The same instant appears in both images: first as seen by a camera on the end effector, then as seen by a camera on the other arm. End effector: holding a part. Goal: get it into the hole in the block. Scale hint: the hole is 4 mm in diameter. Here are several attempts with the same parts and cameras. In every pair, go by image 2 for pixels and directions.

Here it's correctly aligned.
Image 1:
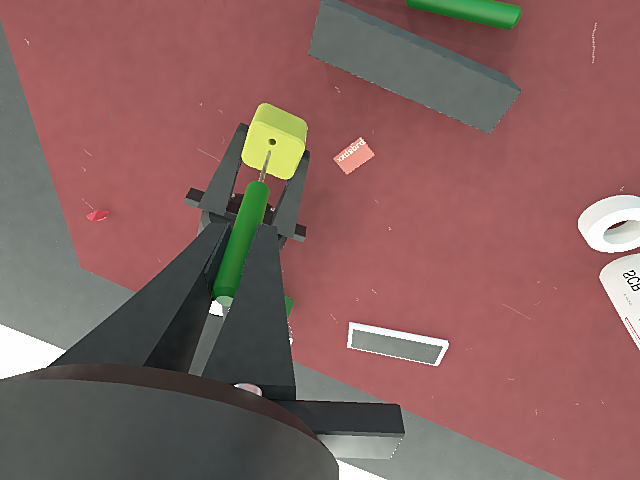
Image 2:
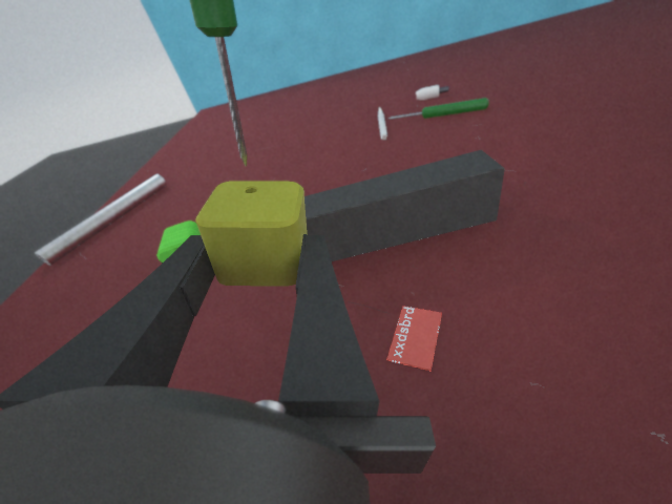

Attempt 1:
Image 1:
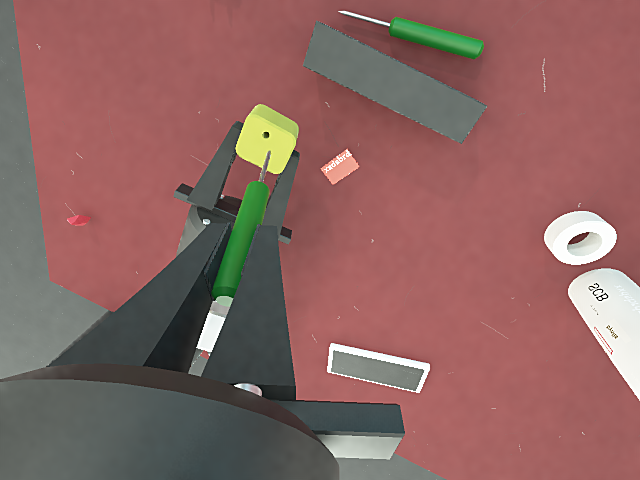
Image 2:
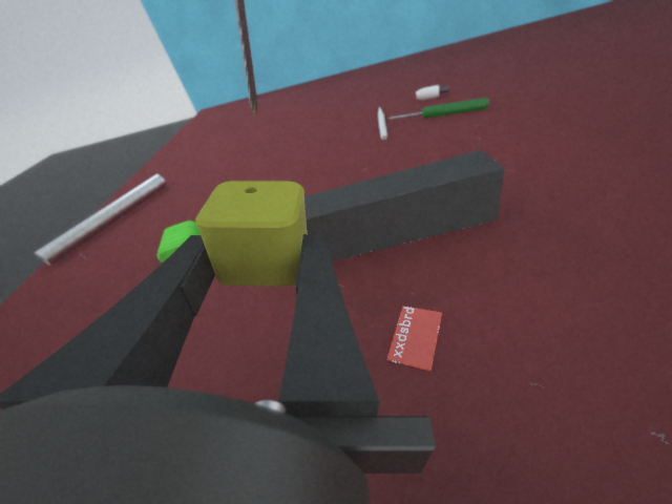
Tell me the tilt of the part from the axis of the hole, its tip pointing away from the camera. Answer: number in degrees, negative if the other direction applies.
8.4

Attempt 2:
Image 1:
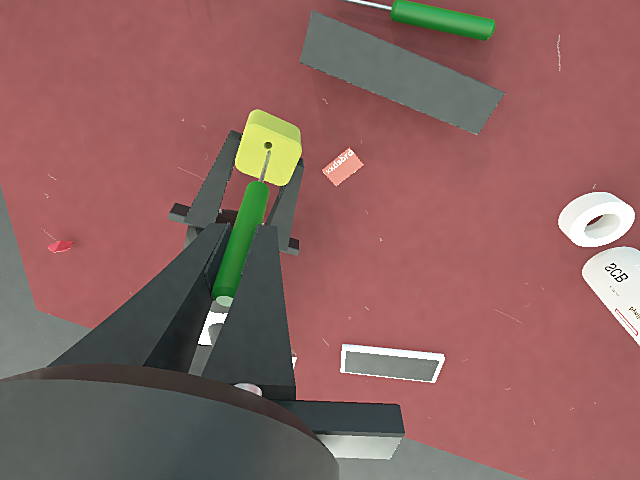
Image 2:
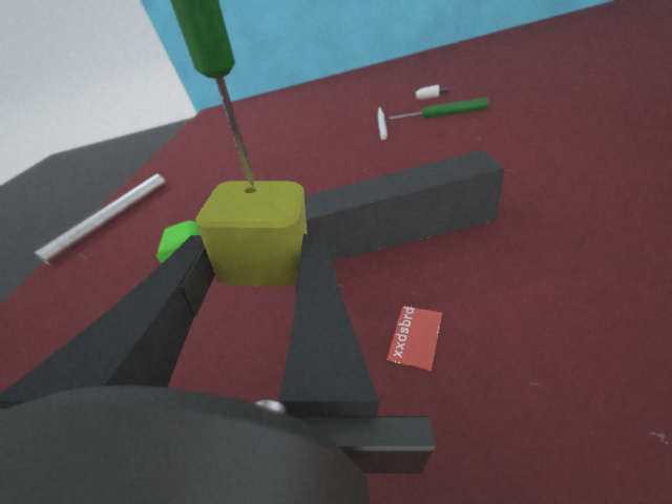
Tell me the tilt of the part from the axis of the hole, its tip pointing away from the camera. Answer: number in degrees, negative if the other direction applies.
6.8
